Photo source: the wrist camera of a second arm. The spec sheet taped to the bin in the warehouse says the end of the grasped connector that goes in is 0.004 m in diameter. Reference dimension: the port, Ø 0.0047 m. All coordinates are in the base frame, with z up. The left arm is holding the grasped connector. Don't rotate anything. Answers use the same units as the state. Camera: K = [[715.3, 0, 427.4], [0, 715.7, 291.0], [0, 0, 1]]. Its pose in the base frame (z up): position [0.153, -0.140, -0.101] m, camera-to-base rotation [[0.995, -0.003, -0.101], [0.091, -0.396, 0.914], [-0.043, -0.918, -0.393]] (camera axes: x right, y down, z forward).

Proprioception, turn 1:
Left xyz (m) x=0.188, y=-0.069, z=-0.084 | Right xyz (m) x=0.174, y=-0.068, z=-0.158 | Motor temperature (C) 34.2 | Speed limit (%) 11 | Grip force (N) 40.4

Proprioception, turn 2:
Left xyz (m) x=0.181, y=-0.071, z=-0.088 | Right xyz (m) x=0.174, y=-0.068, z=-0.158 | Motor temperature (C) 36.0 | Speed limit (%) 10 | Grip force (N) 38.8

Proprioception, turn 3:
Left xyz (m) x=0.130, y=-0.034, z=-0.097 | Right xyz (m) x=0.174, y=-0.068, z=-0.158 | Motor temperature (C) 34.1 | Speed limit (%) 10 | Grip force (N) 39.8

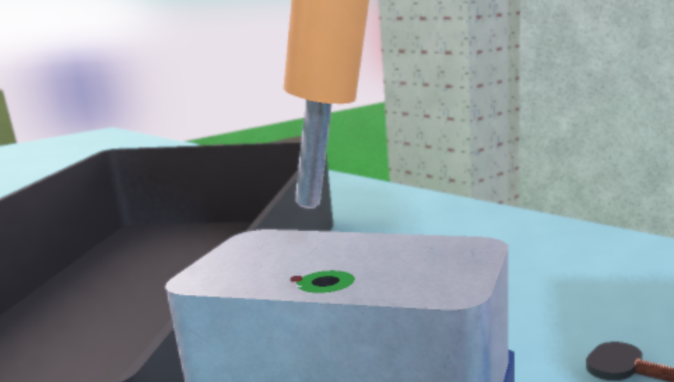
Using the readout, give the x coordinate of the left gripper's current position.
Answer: 0.130 m
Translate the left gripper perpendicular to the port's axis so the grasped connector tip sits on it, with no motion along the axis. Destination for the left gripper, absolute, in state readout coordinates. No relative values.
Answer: x=0.132, y=-0.037, z=-0.097
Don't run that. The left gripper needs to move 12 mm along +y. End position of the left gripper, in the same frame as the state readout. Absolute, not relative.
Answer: x=0.130, y=-0.022, z=-0.097
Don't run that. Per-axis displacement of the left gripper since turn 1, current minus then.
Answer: x=-0.058, y=0.035, z=-0.013
